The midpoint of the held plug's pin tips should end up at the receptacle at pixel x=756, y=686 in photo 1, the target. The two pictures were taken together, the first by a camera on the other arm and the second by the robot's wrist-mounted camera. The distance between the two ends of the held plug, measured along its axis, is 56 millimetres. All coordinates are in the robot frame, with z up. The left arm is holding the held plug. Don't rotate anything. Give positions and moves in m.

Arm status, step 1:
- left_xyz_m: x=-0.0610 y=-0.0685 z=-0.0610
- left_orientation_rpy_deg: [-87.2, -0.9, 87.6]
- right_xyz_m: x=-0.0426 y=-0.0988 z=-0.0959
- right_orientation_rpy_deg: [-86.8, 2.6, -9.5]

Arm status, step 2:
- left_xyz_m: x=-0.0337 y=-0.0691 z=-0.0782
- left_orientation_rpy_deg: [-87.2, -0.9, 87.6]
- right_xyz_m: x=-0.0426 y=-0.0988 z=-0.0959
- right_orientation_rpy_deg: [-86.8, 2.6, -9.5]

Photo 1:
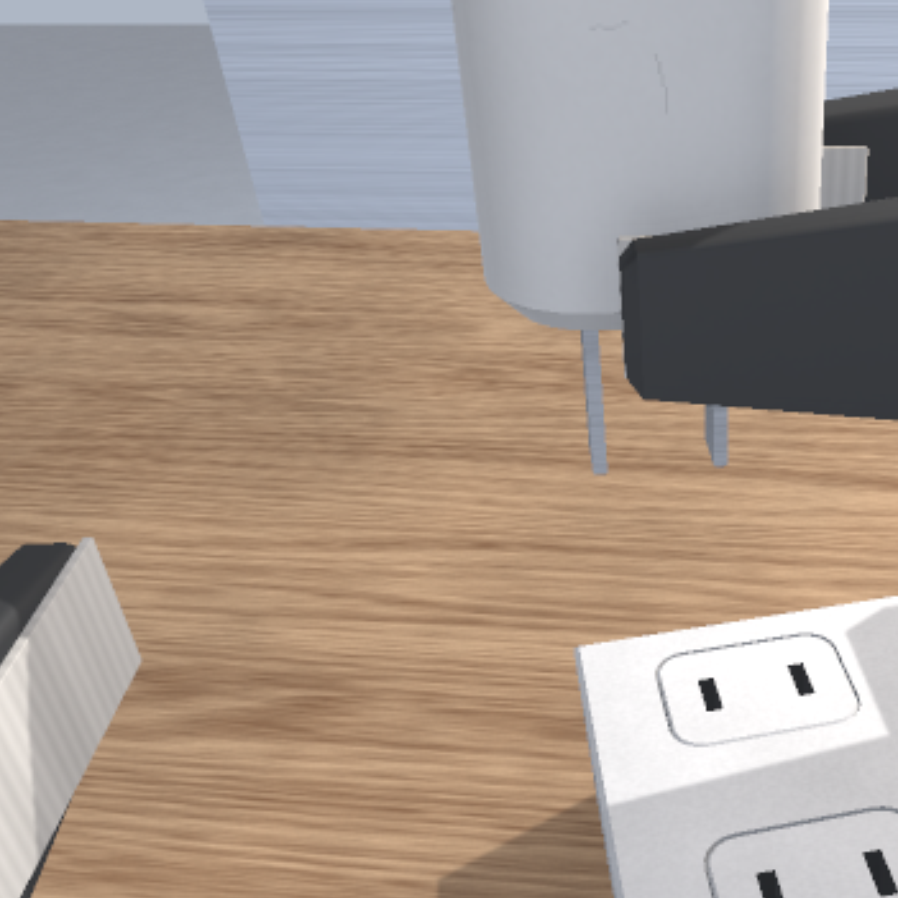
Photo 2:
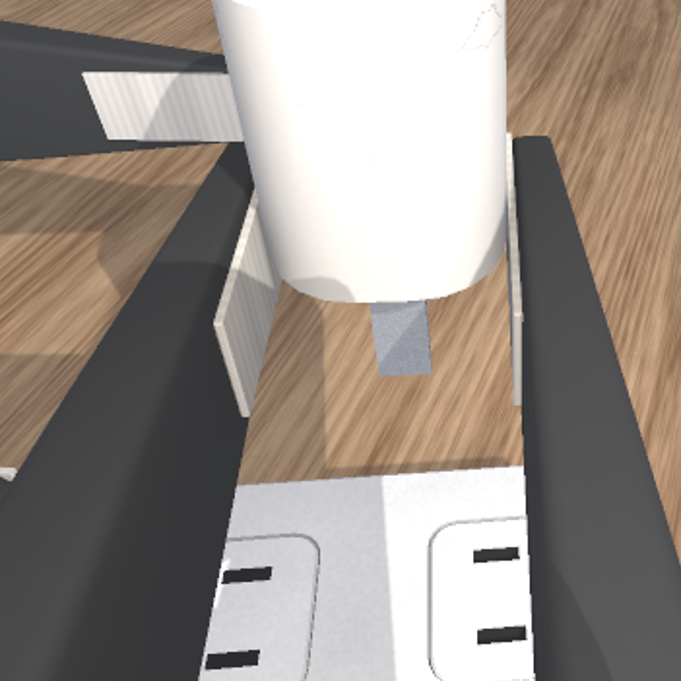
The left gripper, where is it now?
x=-0.0337 y=-0.0691 z=-0.0782
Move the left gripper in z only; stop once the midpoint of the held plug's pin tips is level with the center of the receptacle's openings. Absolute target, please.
x=-0.0337 y=-0.0691 z=-0.1206
